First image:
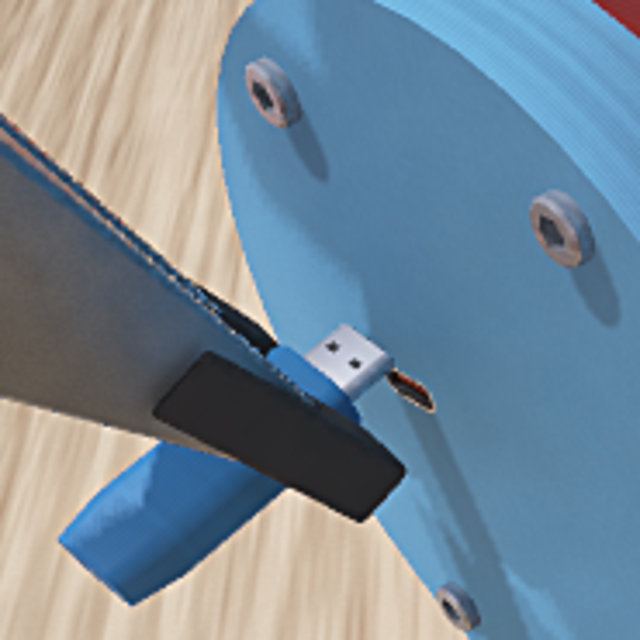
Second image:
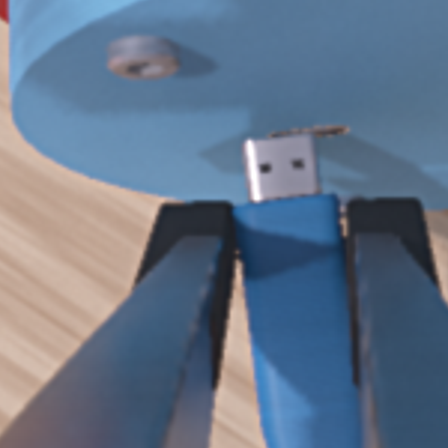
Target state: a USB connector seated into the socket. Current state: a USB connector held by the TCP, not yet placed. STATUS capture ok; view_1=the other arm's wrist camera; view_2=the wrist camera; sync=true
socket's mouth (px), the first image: (409, 388)
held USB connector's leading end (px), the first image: (370, 343)
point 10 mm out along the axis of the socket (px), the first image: (334, 428)
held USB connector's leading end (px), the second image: (278, 136)
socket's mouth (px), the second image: (308, 133)
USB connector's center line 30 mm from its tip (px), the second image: (311, 401)
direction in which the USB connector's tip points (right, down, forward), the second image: [-0.12, -0.99, -0.05]
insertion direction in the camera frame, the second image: [-0.06, -0.98, 0.18]
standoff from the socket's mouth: 2 mm
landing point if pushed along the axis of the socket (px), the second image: (277, 121)
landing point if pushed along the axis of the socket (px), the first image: (384, 336)
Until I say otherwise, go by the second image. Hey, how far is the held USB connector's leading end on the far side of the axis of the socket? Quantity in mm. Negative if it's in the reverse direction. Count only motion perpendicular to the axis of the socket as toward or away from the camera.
-5
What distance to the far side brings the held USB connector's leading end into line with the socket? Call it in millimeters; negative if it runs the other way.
5
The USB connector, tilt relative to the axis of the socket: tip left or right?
left
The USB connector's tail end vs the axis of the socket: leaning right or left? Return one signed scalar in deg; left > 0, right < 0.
-4.1
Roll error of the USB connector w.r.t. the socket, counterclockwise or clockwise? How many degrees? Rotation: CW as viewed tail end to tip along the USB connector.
clockwise, 16.1°
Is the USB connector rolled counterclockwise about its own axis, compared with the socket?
no
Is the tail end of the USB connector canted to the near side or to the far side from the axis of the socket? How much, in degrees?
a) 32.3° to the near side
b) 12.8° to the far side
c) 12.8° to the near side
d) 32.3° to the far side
b
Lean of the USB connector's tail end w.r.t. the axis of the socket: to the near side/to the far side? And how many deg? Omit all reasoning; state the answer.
far side, 12.8°
